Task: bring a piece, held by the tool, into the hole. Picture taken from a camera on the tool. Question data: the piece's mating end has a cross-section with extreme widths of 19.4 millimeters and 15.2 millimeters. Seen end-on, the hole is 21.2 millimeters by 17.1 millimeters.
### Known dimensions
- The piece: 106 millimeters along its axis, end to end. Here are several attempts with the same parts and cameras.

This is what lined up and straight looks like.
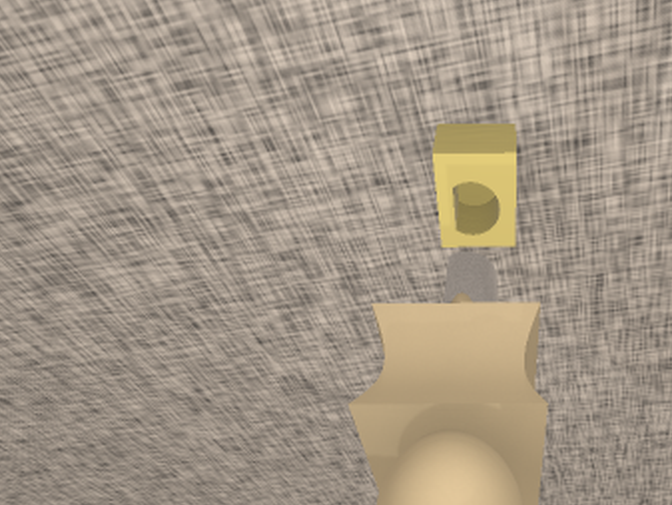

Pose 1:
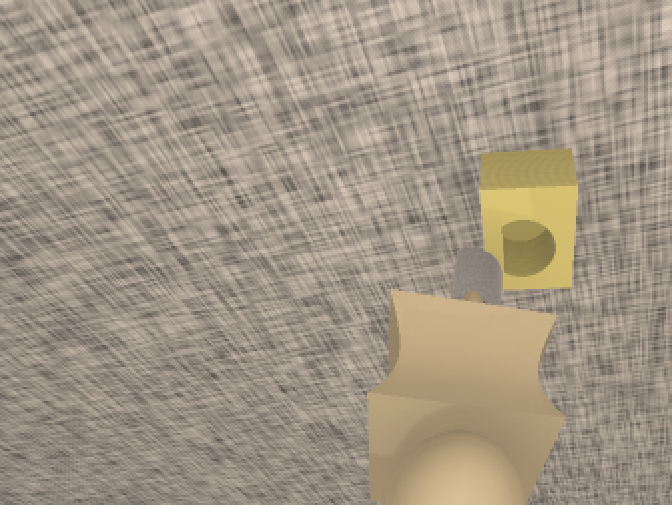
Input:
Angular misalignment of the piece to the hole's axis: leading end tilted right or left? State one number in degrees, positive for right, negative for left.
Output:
1

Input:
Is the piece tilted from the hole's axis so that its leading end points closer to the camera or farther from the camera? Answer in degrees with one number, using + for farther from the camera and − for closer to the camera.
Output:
-1

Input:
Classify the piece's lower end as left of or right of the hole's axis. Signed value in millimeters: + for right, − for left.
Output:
-16.6

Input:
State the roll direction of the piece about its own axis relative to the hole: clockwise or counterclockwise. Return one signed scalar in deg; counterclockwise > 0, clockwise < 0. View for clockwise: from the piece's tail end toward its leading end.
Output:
-13
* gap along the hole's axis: 4.5 mm
